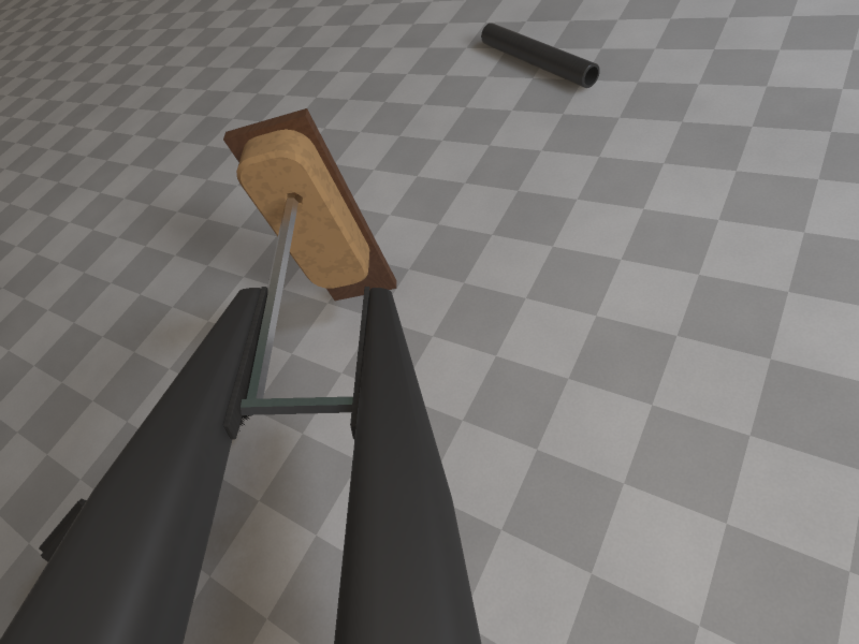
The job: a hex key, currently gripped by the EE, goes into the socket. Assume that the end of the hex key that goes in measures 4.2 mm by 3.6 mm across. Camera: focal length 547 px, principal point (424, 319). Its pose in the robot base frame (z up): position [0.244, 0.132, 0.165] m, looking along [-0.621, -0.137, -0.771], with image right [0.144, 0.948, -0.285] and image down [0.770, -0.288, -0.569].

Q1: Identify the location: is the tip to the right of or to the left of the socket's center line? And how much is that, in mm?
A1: 0.5 mm left

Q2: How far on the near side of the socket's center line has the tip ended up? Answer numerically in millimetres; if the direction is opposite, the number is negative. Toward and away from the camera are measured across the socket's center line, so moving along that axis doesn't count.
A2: 1.8

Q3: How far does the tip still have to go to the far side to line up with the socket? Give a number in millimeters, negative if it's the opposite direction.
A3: 1.8

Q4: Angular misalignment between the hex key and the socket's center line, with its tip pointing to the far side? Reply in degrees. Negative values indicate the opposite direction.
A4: 2

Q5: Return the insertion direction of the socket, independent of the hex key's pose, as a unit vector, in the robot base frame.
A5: [-0.99, 0.14, 0.00]

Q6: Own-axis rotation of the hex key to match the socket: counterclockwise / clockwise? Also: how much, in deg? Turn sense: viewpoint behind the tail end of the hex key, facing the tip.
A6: 17° counterclockwise

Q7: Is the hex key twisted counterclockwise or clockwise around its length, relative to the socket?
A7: clockwise

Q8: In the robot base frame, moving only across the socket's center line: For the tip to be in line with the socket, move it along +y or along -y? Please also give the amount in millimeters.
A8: 0.7 mm -y

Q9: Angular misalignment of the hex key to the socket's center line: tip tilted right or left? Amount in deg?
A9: 0°

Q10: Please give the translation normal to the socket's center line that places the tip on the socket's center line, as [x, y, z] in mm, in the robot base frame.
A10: [-0.1, -0.7, -1.7]

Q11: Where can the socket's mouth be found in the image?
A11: (293, 199)

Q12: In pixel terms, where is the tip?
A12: (291, 202)

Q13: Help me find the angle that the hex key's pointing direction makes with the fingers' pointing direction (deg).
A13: 3

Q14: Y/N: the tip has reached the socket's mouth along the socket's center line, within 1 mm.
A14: no

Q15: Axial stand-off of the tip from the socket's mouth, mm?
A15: 3.5 mm

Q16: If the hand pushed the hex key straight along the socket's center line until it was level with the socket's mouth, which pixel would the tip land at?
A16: (293, 194)

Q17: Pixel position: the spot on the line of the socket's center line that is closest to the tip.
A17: (292, 206)

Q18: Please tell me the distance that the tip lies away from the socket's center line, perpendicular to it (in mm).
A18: 1.9
